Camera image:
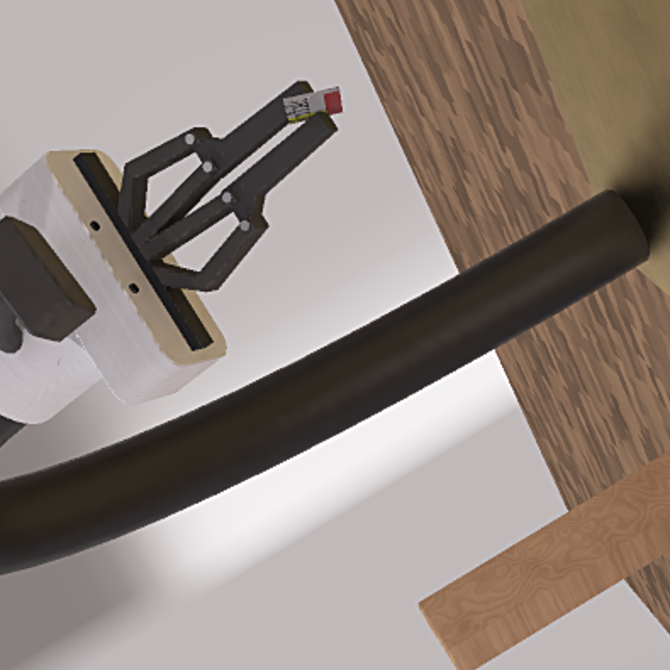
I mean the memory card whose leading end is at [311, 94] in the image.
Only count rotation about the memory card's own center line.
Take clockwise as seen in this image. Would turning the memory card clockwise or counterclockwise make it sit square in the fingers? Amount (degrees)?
20° counterclockwise

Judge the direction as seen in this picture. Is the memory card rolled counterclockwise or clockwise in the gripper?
Clockwise
